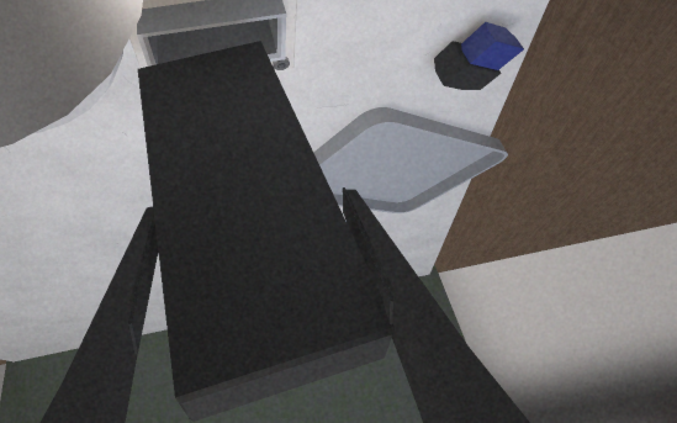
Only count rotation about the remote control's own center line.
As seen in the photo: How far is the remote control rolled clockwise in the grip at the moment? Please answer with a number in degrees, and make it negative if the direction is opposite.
-1
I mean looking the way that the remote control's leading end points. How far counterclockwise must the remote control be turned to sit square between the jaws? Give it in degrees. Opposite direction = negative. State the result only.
-1
